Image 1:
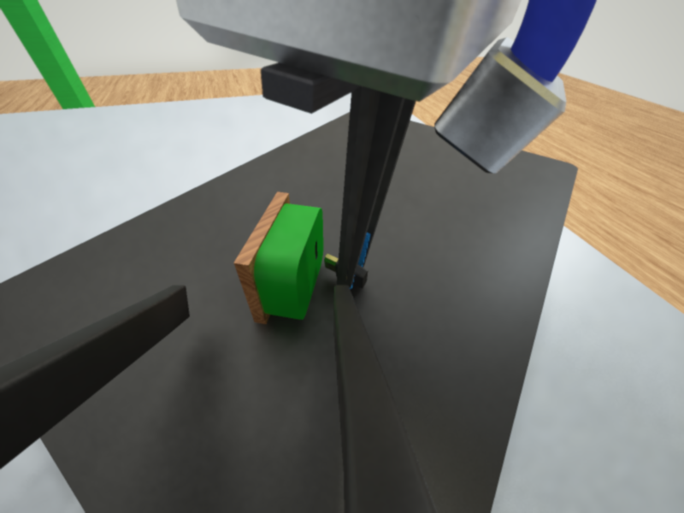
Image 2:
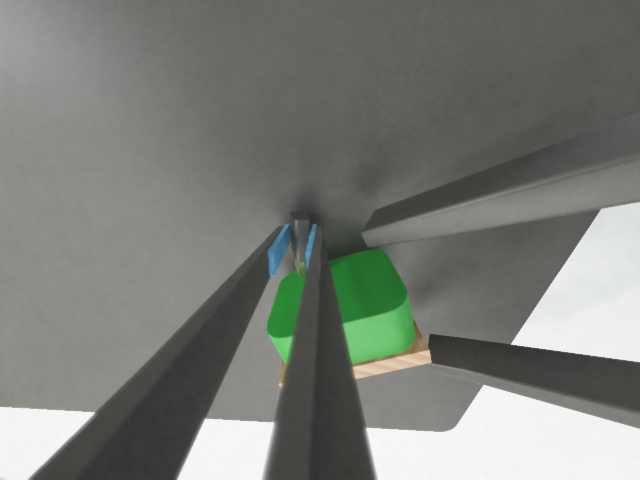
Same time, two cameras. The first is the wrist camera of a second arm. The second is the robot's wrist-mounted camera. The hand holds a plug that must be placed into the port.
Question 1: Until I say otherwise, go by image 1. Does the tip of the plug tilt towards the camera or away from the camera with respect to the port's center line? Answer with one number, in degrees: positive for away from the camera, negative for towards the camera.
9

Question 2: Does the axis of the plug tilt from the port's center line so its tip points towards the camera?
No

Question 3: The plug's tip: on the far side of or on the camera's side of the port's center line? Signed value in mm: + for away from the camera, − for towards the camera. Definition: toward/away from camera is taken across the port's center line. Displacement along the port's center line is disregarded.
13

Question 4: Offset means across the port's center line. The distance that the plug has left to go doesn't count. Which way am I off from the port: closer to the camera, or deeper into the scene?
Deeper into the scene.

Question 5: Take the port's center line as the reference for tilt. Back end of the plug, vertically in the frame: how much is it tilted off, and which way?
16°, down

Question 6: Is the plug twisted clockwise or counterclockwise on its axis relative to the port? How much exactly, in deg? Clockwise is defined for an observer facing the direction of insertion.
16 degrees counterclockwise
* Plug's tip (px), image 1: [326, 261]
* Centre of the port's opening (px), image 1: [316, 250]
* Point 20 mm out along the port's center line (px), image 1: [348, 255]
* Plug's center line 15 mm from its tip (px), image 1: [346, 270]
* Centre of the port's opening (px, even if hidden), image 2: [312, 292]
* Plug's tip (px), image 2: [301, 270]
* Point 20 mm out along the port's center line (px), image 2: [297, 255]
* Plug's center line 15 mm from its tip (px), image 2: [300, 242]
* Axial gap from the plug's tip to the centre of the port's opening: 5 mm
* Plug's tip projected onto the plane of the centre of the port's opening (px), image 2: [304, 278]
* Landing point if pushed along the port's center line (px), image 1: [318, 260]
